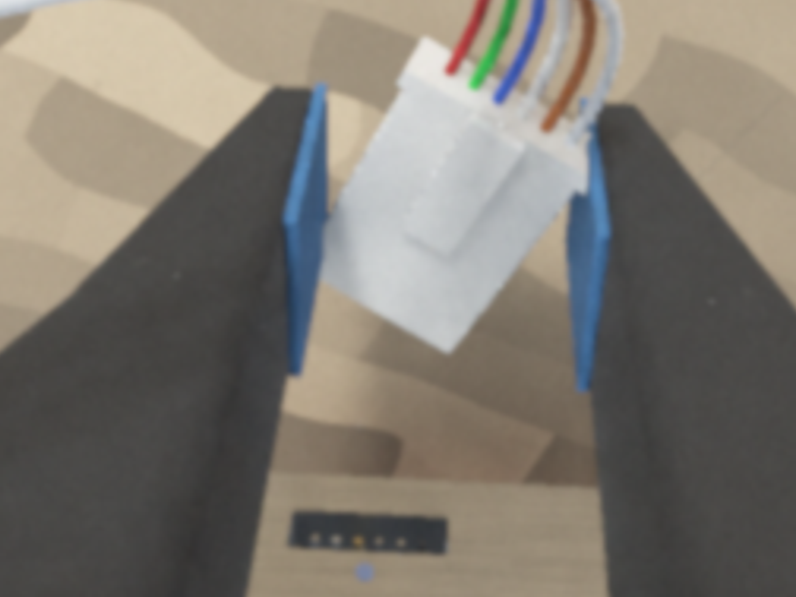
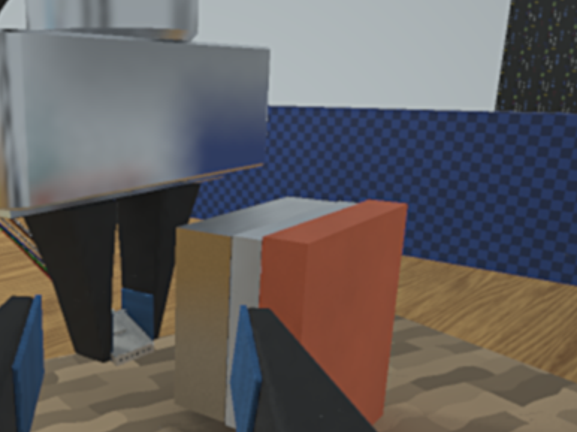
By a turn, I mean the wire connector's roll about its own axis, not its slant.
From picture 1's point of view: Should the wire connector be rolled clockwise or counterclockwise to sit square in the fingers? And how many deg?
Counterclockwise, 16°

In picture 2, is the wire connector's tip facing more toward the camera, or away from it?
Toward

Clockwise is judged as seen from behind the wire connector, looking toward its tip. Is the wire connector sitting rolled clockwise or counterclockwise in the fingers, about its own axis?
Clockwise

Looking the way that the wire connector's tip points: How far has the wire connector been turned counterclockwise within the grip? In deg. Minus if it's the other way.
-16
